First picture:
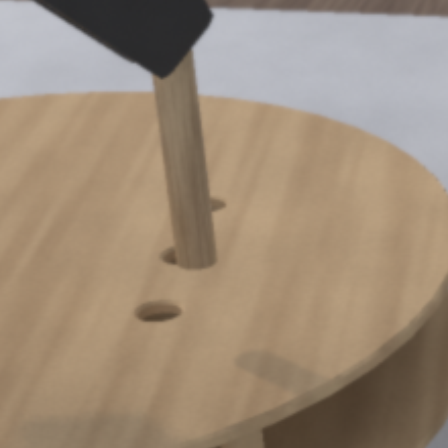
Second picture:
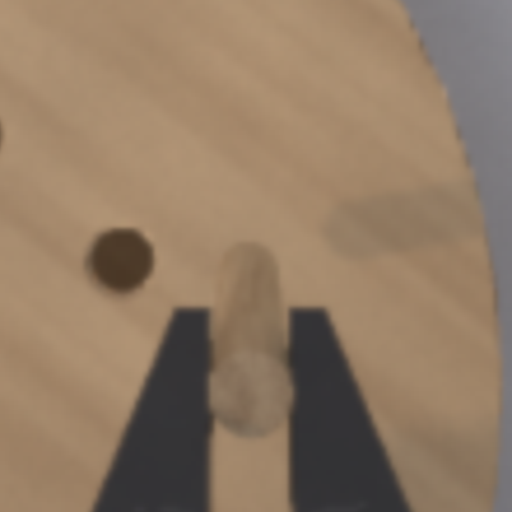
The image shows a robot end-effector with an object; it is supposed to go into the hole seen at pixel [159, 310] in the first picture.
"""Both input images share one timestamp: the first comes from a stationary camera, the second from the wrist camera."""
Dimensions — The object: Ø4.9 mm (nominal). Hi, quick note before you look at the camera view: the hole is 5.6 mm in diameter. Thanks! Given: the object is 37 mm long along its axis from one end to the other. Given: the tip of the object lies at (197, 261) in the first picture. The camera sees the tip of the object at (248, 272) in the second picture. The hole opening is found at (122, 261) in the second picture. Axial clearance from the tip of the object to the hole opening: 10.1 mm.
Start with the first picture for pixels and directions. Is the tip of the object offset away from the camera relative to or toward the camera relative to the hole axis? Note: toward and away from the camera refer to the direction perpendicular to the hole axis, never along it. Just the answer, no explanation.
toward
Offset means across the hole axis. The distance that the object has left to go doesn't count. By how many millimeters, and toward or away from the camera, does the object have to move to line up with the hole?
9.4 mm away from the camera.
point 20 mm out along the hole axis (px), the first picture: (135, 159)
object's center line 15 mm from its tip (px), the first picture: (182, 141)
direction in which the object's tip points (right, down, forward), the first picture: [0.02, 0.84, 0.54]
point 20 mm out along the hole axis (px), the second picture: (102, 316)
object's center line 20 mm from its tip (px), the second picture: (249, 328)
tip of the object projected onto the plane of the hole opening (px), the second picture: (248, 247)
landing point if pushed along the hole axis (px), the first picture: (208, 337)
